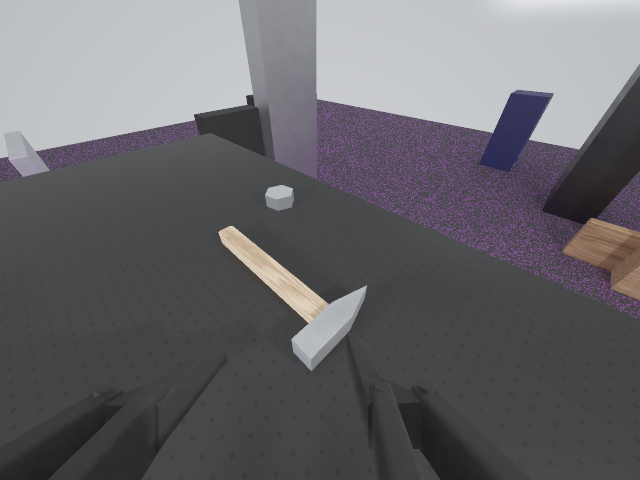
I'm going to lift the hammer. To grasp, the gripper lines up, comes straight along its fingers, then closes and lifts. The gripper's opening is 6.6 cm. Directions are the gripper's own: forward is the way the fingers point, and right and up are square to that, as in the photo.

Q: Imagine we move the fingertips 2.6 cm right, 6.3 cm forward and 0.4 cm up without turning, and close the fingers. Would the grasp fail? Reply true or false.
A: true

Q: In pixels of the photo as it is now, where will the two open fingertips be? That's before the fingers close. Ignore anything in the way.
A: [287, 307] and [368, 306]

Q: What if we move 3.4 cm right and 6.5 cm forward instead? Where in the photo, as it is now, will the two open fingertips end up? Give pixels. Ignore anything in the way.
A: [298, 310] and [378, 310]

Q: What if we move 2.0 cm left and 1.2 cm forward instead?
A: [200, 338] and [310, 337]

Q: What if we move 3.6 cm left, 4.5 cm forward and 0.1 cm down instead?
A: [201, 320] and [290, 320]

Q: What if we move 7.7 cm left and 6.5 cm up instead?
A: [84, 229] and [205, 229]
